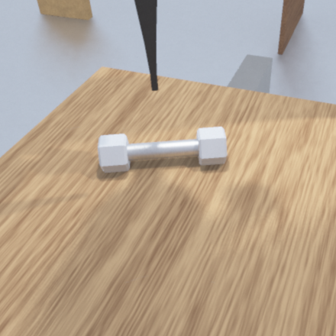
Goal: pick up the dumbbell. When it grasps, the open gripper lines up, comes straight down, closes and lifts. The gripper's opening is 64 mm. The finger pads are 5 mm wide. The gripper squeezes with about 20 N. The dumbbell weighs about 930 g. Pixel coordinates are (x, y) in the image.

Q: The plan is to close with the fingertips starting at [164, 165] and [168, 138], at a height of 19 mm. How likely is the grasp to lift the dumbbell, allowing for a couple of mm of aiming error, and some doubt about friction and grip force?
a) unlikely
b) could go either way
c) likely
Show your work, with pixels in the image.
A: Way in: clear.
The fingers overlap it by 16 mm from their tips.
Width at the pads: 24 mm
Once gripped, the pads press on it about 5° from head-on.
Weight: about 930 g
Center of mass: [163, 149], 4 mm horizontally from the middle of where it's gripped
The pads can hold that.
Answer: c
